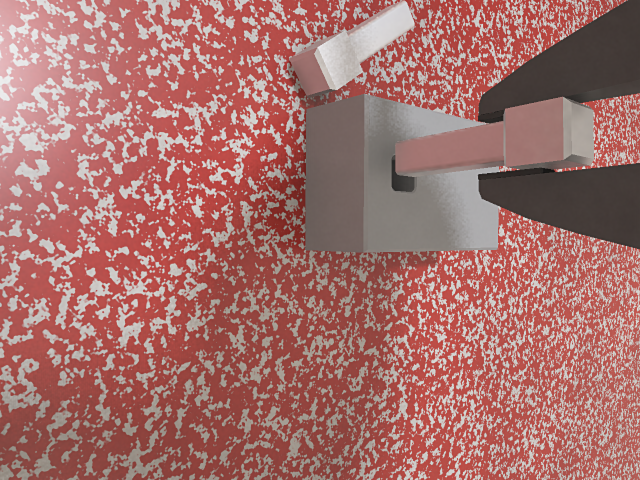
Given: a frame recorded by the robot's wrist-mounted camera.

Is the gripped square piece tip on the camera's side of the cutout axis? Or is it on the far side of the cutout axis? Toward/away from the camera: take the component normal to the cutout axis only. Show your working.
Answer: Tip at (405, 159), cutout at (404, 173)
Gap along the axis ≈ 3.9 mm
Pushed straight in, it lands at (392, 161)
Its miss has a component of 10.3 px towards the camera
Scale that way ≈ 2.7 px/mm
Offset = 10.3 / 2.7 = 3.8 mm
So: camera's side
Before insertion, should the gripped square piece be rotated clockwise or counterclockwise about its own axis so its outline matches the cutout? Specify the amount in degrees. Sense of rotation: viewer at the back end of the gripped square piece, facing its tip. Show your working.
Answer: Across its tip, its midline runs from (405, 142) to (405, 176)
Matched to the cutout, that would run from (405, 142) to (405, 176)
So it's rolled about 0°
So: 0 deg
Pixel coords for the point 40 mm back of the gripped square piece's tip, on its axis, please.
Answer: (576, 132)
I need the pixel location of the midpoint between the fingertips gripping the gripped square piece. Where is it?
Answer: (484, 149)
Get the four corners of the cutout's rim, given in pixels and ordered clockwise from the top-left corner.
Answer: (392, 153), (416, 157), (415, 192), (392, 190)
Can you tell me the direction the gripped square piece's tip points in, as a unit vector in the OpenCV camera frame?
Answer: [-0.66, 0.01, 0.75]
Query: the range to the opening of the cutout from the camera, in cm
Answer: 13.8 cm
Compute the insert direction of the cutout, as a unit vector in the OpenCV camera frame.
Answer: [-0.65, -0.01, 0.76]
